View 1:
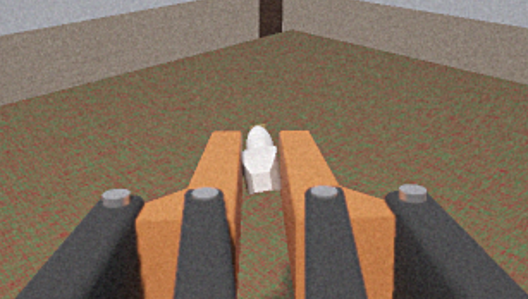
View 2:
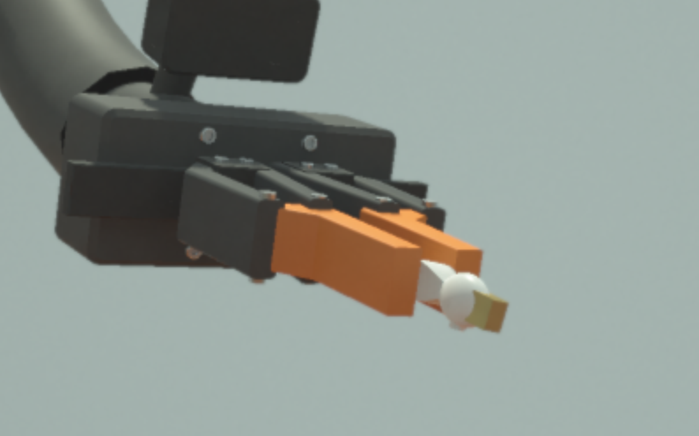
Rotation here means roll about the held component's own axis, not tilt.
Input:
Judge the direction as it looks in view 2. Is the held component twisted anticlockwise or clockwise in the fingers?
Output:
clockwise

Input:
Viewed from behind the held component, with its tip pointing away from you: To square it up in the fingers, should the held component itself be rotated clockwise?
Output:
yes

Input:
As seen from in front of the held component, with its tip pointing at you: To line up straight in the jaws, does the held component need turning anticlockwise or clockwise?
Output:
anticlockwise

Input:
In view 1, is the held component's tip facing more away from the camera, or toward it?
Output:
away

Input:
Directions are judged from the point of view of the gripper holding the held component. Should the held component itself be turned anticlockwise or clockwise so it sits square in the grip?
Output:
clockwise
